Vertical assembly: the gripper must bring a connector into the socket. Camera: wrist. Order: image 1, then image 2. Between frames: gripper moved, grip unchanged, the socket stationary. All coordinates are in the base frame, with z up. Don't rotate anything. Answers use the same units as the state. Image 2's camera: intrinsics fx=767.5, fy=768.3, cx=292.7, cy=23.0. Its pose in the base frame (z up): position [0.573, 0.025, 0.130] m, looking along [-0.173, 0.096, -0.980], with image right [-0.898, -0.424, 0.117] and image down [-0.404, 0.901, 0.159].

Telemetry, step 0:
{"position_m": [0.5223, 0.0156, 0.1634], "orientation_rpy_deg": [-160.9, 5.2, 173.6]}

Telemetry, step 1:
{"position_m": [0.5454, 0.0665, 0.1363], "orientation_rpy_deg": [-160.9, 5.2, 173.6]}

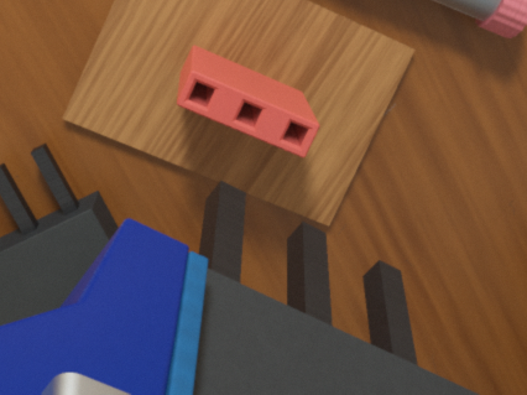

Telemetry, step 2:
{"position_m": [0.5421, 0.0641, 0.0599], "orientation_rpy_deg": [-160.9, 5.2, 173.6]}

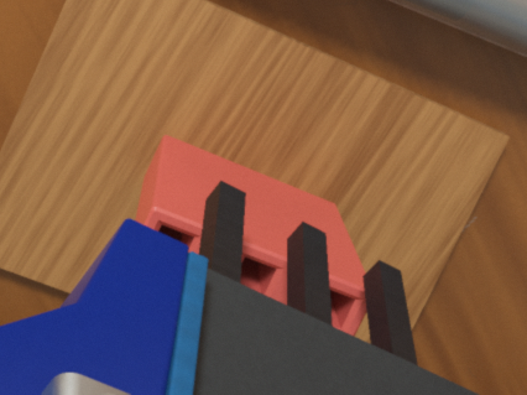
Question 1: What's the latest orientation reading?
[-160.9, 5.2, 173.6]
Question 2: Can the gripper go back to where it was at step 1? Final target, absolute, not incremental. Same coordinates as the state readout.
[0.5454, 0.0665, 0.1363]
